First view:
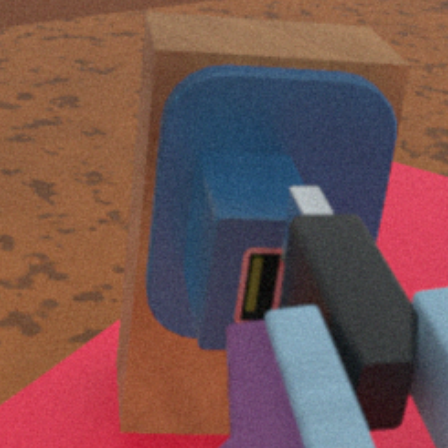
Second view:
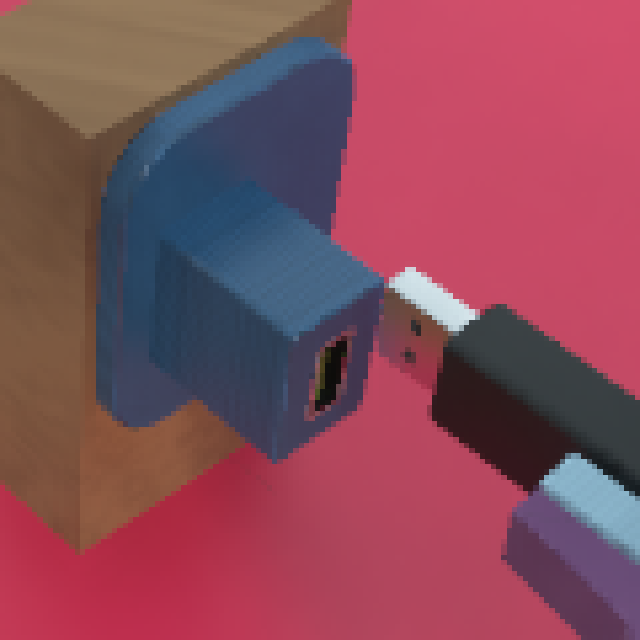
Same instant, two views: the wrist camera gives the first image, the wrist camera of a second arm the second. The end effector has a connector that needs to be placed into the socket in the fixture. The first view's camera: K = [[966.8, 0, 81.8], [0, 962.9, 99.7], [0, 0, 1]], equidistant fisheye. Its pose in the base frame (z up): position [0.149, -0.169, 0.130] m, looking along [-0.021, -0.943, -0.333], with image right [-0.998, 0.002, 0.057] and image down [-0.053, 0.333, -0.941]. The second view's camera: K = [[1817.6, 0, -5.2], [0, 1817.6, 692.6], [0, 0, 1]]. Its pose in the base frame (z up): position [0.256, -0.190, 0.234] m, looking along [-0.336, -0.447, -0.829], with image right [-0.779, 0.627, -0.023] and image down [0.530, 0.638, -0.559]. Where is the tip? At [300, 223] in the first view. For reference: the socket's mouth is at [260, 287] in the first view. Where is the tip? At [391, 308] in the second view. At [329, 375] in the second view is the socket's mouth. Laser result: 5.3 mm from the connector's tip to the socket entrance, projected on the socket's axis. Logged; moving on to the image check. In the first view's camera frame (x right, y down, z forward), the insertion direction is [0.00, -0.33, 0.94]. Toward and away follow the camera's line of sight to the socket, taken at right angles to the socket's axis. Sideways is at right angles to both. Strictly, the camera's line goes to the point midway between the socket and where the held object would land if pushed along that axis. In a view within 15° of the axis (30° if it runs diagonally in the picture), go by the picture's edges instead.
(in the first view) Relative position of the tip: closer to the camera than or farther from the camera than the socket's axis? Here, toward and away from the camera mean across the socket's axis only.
Closer

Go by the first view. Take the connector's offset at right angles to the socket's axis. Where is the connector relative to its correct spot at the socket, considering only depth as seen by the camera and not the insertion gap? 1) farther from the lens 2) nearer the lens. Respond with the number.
2

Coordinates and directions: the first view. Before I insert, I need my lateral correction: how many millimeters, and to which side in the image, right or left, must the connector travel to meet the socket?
9.1 mm, left

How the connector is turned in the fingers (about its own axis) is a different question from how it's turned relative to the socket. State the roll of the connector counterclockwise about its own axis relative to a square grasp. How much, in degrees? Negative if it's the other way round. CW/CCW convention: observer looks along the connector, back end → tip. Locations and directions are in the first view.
-7

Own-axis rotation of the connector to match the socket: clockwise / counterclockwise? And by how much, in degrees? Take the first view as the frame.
Clockwise, 2°
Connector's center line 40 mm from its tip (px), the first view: [376, 384]
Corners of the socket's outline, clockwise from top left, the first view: [249, 252], [281, 253], [270, 321], [239, 321]
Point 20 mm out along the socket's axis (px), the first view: [283, 359]
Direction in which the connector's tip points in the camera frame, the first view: [-0.02, -0.34, 0.94]
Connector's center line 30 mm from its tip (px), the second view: [576, 443]
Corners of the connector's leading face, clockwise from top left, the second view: [385, 282], [410, 264], [397, 332], [373, 350]
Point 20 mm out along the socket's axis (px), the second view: [439, 462]
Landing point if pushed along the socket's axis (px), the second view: [361, 285]
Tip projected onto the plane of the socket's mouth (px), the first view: [292, 207]
